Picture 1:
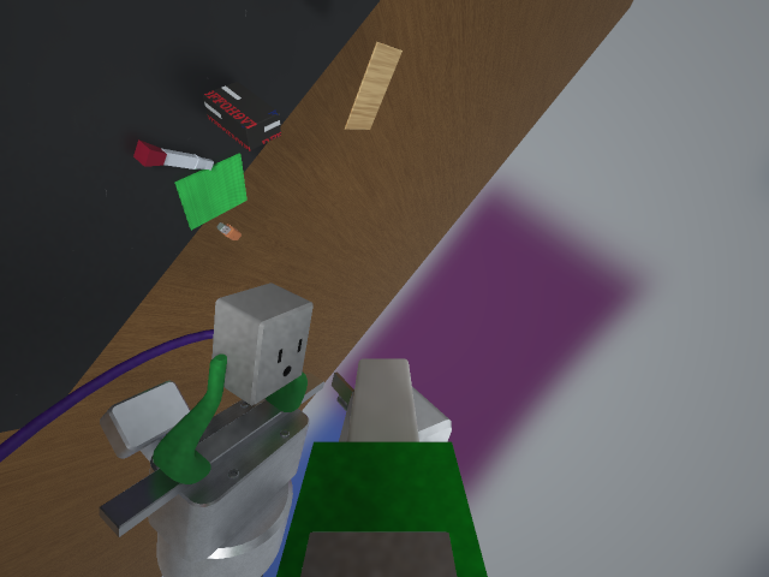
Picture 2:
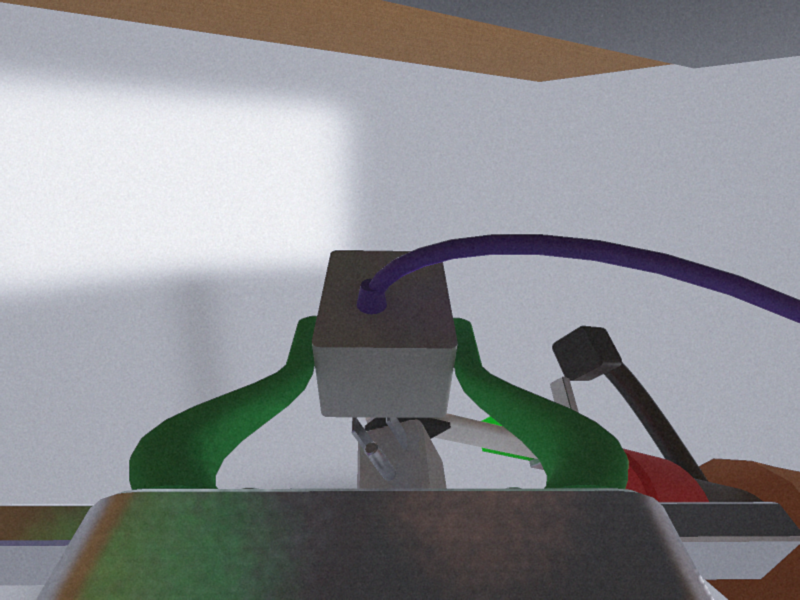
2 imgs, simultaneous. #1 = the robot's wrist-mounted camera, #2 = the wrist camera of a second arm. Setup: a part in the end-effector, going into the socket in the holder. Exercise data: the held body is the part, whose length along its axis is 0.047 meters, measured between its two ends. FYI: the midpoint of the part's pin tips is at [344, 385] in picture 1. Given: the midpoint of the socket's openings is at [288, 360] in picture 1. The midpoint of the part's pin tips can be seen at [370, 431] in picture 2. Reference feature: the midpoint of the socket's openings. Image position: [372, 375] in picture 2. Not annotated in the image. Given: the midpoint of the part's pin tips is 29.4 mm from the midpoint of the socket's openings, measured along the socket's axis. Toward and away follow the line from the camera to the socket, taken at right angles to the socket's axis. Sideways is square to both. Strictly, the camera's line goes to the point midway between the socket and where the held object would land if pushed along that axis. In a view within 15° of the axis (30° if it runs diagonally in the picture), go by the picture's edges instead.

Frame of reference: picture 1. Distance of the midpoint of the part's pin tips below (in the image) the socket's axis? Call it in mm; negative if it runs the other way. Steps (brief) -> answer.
Leading end at [344, 385], socket at [288, 360]
Gap along the axis ≈ 29.4 mm
Pushed straight in, it lands at [291, 355]
Its miss has a component of 5.4 px up in the image
Scale that way ≈ 2.32 px/mm
Offset = 5.4 / 2.32 = 2.3 mm
So: -2.3
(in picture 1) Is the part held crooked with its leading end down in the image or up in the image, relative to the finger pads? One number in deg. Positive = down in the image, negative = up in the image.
-13
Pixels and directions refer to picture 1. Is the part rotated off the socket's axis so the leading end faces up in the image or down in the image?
up
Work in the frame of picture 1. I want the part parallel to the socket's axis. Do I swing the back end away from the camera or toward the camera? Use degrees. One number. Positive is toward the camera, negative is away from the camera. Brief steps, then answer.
Leading end at [344, 385]
10 mm back along its center line: [357, 400]
If it were straight, that would be at [363, 396]
The difference has a component of 2.3 px toward the camera
At about 0.79 px/mm, that's 2.3 / 0.79 = 2.9 mm
Its back end leans asin(2.9 / 10) = 17° that way, so its leading end points away from the camera
So: -17
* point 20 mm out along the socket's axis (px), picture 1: [323, 380]
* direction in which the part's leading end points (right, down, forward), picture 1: [-0.61, -0.41, 0.67]
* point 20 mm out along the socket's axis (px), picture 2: [373, 419]
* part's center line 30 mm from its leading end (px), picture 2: [401, 477]
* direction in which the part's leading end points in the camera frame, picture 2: [-0.34, -0.74, -0.58]
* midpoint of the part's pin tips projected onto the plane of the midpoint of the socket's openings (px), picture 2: [369, 370]
